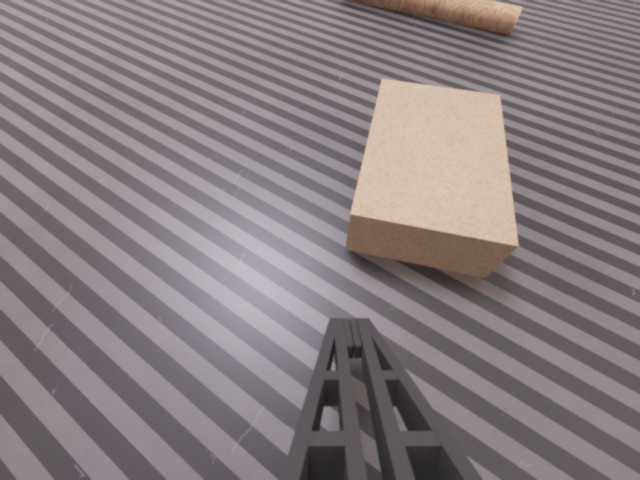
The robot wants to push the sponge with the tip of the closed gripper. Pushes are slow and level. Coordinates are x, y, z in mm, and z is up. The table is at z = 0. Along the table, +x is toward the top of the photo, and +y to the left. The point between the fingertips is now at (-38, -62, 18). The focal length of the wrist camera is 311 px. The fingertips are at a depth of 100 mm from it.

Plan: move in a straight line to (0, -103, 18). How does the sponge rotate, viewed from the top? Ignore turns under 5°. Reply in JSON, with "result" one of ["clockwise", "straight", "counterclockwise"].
{"result": "counterclockwise"}

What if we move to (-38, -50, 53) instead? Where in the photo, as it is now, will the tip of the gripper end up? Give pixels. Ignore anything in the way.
(306, 276)

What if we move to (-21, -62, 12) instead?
(345, 284)

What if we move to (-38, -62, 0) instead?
(345, 339)

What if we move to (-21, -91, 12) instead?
(423, 284)

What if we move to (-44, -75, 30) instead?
(399, 331)
